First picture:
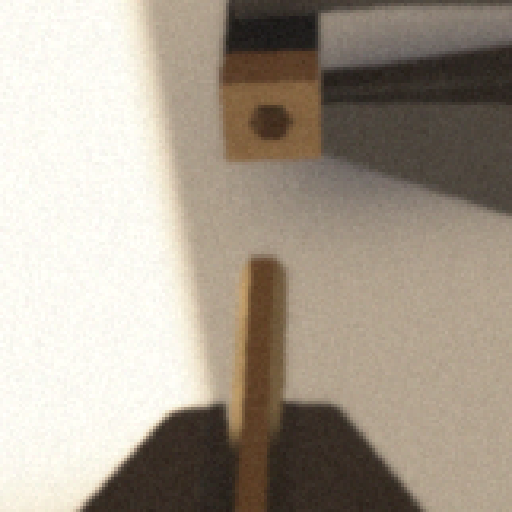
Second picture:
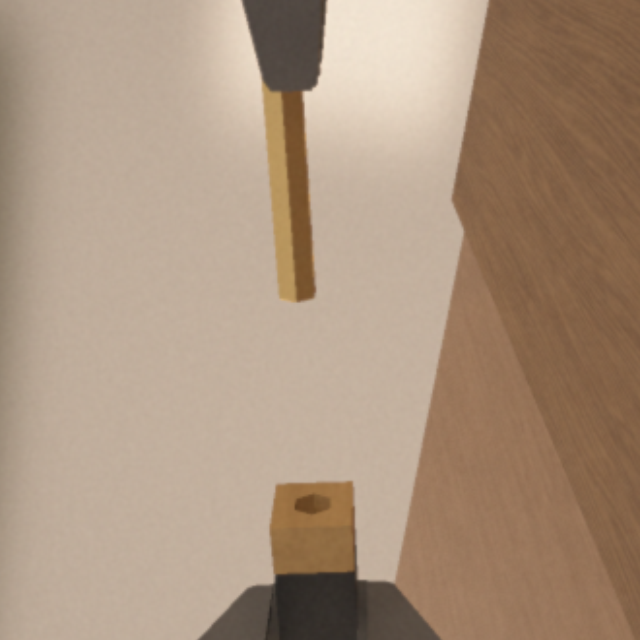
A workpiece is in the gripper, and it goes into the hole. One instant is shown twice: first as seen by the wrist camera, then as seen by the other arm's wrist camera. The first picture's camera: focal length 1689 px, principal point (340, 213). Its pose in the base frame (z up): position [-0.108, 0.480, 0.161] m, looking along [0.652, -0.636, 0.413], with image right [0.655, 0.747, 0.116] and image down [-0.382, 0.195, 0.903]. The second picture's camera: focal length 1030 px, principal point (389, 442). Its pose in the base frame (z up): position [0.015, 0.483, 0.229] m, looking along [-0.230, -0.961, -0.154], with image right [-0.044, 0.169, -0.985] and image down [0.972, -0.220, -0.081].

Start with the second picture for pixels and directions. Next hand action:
It's lined up and straight, so push it straight in.

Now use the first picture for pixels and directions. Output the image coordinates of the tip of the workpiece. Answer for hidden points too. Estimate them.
(264, 271)

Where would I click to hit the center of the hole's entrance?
(271, 122)

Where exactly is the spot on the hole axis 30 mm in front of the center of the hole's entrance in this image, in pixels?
(262, 315)

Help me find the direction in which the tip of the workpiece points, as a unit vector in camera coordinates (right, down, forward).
[-0.01, -0.56, 0.83]

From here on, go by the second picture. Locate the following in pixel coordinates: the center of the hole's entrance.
(312, 503)

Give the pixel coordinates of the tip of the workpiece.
(297, 296)

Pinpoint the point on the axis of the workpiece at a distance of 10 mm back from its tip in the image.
(290, 195)

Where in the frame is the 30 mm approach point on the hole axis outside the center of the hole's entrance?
(293, 236)

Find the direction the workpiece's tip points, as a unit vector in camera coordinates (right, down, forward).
[0.03, 0.88, 0.47]

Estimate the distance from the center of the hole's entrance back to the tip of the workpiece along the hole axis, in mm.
24

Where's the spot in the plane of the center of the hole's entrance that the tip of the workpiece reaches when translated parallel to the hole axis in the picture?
(312, 503)

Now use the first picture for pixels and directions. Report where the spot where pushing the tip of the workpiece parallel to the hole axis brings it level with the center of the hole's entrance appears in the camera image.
(271, 122)
